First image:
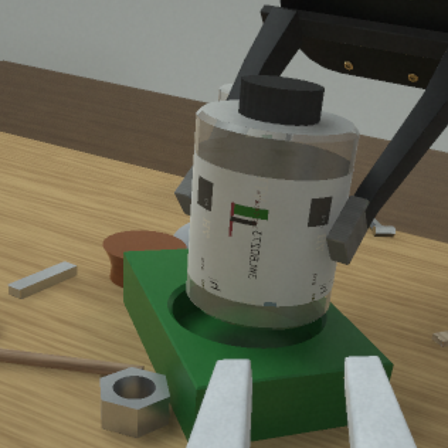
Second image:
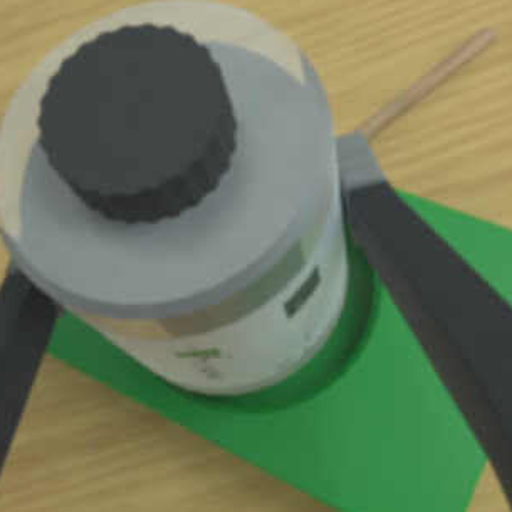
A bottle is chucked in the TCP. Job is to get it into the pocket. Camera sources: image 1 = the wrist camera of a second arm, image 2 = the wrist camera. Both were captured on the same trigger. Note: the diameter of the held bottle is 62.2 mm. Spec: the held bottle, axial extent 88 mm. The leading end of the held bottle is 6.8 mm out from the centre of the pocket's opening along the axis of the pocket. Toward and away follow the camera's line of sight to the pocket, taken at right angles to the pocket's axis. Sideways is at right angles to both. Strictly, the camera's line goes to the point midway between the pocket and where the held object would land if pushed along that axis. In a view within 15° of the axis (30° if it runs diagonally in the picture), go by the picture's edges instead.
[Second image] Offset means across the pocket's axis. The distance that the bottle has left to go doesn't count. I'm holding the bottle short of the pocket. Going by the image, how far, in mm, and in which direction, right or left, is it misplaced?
4 mm, left
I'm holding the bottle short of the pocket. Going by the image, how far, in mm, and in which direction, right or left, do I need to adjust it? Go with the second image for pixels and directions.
4 mm, right
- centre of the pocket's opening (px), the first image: (247, 307)
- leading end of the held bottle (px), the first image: (257, 297)
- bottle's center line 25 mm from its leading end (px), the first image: (264, 243)
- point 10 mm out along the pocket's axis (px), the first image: (250, 287)
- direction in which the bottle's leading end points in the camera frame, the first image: [-0.11, 0.86, 0.49]
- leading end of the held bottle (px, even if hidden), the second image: (226, 276)
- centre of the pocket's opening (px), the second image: (247, 281)
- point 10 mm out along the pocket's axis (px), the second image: (241, 270)
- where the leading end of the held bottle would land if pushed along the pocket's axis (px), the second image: (230, 284)
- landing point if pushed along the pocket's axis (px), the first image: (256, 311)
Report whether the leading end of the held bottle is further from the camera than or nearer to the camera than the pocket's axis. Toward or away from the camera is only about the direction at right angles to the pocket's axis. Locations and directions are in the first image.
nearer
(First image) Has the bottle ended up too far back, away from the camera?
No
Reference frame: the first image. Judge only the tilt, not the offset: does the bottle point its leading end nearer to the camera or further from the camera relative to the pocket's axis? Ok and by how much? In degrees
0 deg
